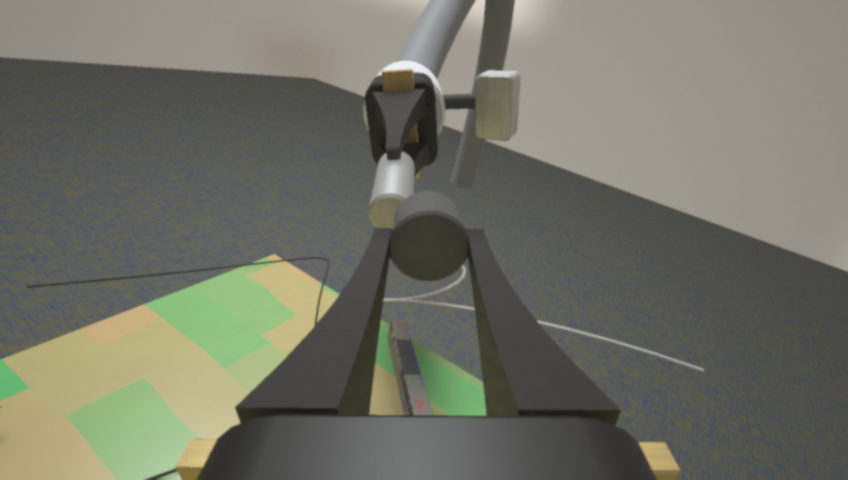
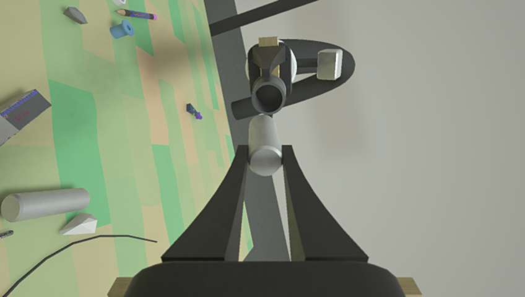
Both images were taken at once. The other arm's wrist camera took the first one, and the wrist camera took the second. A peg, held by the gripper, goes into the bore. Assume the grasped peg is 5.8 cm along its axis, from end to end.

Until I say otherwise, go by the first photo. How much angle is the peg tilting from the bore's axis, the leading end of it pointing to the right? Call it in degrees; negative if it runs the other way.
-1
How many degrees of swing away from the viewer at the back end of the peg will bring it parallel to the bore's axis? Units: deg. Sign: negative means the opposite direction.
5
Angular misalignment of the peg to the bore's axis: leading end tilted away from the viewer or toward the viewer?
Away
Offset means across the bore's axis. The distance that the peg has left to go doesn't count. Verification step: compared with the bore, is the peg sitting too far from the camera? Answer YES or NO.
YES
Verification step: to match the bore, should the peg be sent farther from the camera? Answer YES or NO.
NO
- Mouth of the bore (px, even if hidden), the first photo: (427, 221)
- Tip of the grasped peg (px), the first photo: (390, 214)
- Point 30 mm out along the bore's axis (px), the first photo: (424, 195)
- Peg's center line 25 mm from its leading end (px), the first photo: (393, 191)
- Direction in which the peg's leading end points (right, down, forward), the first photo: [0.02, 0.57, -0.82]
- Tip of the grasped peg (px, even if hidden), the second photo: (262, 126)
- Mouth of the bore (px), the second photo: (268, 99)
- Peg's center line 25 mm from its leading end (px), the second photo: (263, 139)
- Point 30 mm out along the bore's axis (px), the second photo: (267, 111)
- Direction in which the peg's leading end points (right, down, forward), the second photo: [-0.05, -0.48, 0.88]
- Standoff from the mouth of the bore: 19.0 mm
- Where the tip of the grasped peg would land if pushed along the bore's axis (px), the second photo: (263, 117)
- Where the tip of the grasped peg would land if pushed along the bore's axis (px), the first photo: (388, 232)
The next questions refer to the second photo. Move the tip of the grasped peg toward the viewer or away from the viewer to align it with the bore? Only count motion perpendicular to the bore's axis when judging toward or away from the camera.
Toward
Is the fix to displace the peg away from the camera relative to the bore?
No
